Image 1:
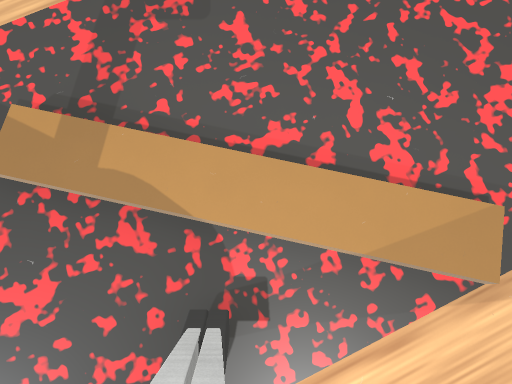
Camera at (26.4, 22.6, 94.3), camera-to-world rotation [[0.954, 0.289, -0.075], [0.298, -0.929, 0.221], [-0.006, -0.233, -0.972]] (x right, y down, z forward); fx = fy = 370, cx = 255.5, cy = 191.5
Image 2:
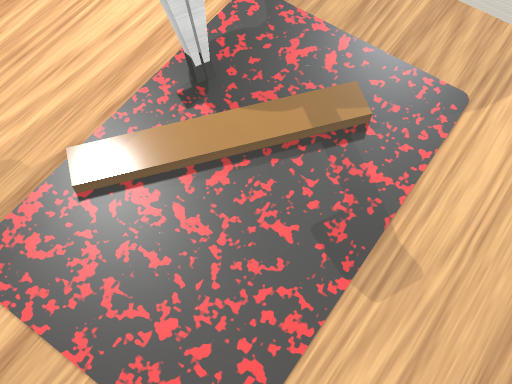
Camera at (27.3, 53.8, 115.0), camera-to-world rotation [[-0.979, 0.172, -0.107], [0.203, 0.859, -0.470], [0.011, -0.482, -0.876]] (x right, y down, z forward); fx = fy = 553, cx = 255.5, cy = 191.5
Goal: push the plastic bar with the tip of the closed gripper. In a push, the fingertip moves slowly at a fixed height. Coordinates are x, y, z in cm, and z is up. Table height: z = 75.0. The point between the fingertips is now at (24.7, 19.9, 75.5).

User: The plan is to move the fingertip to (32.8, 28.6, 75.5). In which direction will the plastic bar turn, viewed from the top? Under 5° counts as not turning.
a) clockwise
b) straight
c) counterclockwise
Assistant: c

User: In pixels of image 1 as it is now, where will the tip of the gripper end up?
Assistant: (411, 203)

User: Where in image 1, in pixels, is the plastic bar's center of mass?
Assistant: (240, 191)

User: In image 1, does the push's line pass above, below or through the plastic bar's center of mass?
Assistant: Below it

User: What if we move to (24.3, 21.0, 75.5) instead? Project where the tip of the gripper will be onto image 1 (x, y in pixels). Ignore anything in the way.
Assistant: (208, 299)

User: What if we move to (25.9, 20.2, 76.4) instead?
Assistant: (232, 328)

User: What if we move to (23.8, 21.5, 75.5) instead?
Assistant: (201, 286)

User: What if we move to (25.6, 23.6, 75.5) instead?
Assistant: (249, 254)
